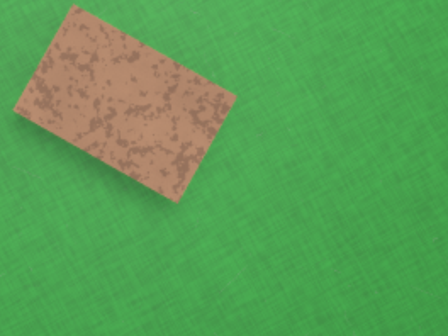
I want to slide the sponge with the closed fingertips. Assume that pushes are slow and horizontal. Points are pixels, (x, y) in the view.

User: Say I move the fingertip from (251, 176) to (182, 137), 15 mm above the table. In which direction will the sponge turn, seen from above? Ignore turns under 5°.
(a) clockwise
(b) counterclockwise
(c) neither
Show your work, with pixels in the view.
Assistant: In the view, it goes mostly left.
The center of mass is at (123, 103).
The push's line passes through the center of mass.
Pushing left, through the center of mass, slides it with almost no turn.
Answer: c
